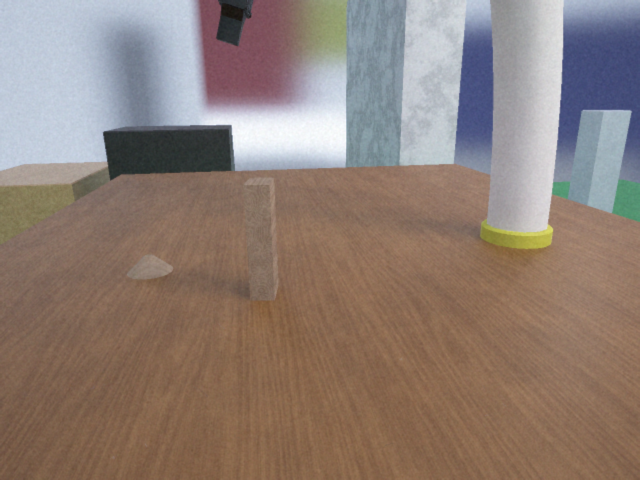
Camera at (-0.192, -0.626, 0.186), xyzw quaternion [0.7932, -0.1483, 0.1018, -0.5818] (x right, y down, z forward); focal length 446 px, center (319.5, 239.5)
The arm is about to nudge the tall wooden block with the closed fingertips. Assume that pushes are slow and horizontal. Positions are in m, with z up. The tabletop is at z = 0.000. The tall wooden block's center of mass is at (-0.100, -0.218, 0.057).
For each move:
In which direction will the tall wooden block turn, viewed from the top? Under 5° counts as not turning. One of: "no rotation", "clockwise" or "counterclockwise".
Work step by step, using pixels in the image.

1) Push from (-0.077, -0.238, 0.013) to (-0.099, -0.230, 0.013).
Center of mass: (262, 238)
Path: (291, 284) to (268, 284)
Looking along the push, its line passes 0.011 m left of the center of mass.
Pushing on the left turns it clockwise.
Answer: clockwise
